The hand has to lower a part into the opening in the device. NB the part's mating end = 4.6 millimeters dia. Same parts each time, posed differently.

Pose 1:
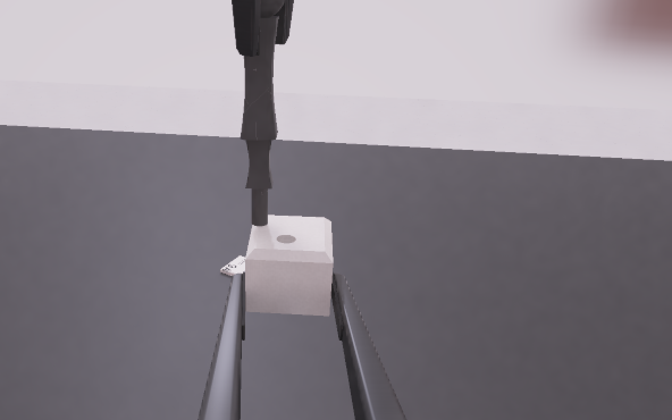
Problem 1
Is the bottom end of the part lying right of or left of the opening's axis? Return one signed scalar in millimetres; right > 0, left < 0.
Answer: -7.2
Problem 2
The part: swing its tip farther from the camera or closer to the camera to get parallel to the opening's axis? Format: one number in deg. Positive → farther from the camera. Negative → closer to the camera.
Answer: +5

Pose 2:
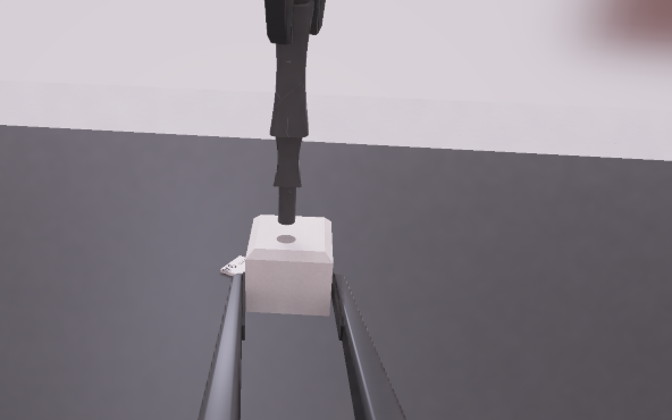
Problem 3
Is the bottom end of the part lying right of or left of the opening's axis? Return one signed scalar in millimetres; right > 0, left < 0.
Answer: -0.1
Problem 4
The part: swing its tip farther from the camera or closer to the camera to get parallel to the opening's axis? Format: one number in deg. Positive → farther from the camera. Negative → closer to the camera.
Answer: 0

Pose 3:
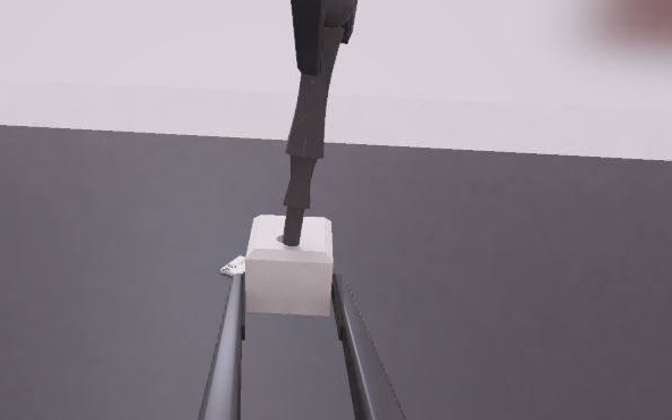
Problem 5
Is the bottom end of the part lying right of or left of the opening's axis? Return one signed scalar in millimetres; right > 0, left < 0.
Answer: +1.2
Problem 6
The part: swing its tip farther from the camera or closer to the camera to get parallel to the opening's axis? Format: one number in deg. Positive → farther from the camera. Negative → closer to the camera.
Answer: +5

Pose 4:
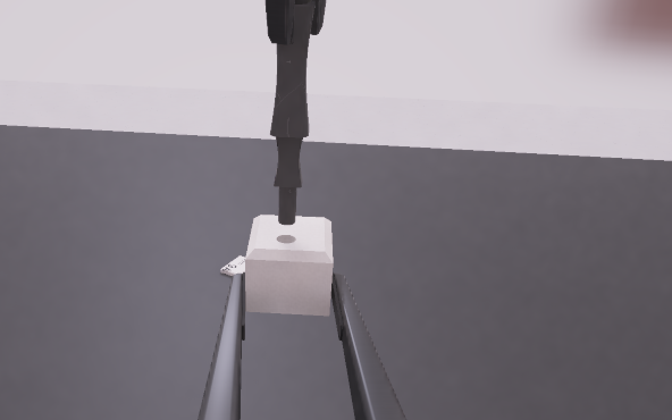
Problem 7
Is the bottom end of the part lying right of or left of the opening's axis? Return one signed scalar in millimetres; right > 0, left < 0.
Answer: 0.0
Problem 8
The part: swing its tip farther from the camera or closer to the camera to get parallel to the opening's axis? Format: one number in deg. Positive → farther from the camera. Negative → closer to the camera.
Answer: 0

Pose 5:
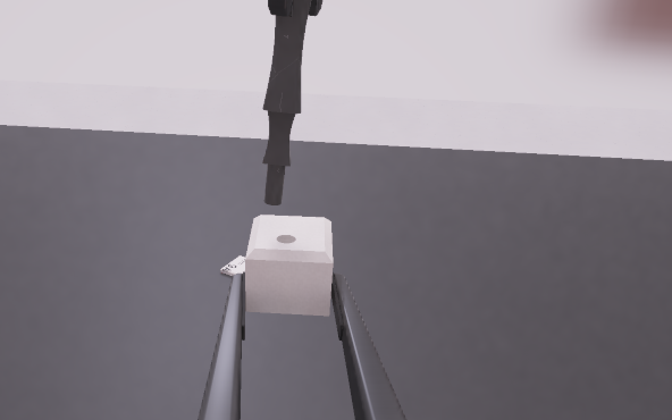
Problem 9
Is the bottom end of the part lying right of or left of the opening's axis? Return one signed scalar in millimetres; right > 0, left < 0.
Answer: -3.8
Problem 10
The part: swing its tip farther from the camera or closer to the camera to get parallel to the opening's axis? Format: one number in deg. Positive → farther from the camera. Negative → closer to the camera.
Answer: +4

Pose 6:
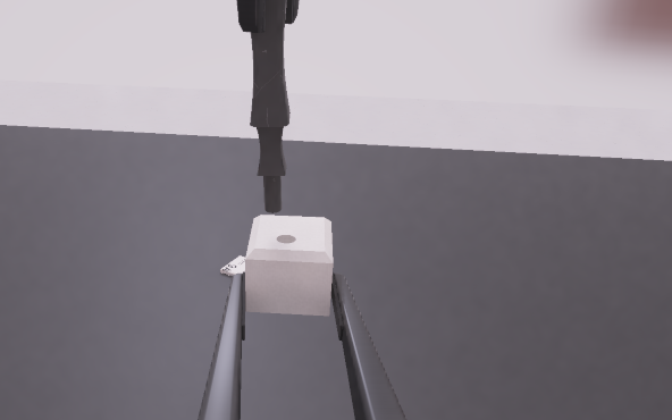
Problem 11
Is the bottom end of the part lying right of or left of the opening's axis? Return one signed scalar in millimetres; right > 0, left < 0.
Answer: -3.6
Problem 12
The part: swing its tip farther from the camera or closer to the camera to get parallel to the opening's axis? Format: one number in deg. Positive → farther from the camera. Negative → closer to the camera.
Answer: -4

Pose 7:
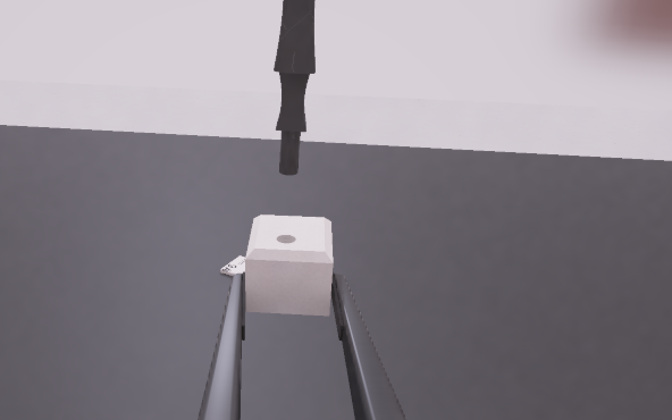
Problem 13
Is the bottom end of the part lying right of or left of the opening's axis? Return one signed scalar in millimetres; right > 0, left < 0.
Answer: 0.0
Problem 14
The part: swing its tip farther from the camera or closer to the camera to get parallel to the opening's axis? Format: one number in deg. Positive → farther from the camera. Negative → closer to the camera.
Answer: +1
